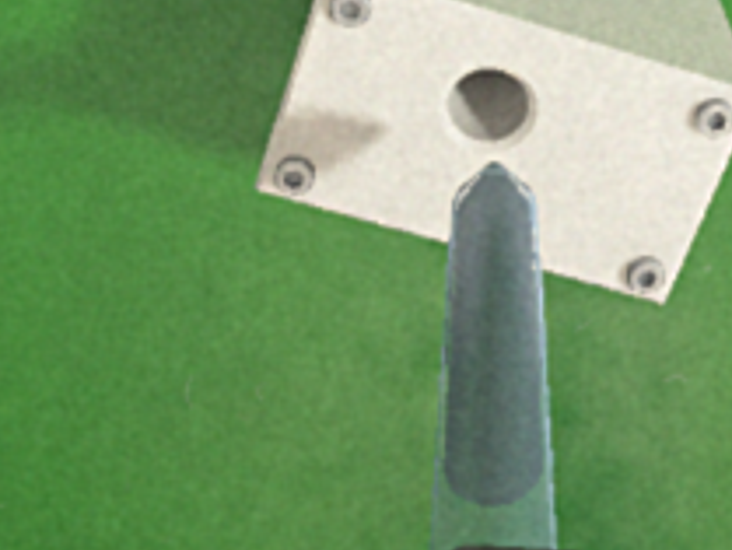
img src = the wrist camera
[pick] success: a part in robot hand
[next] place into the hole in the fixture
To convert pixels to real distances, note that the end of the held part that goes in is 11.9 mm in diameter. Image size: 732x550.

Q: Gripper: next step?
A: Shift the part 1.1 mm to the left and 0.5 mm further from the camera. Then push it straight in.
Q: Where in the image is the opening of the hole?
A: (488, 109)
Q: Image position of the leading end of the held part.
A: (494, 169)
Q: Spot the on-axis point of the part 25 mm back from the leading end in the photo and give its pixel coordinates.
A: (494, 272)
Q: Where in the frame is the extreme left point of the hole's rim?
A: (446, 109)
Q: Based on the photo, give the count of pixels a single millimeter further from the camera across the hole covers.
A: 5.6
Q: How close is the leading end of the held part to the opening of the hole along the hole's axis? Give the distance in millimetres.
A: 19.5 mm
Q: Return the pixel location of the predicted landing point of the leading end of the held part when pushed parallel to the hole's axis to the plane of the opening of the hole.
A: (494, 106)
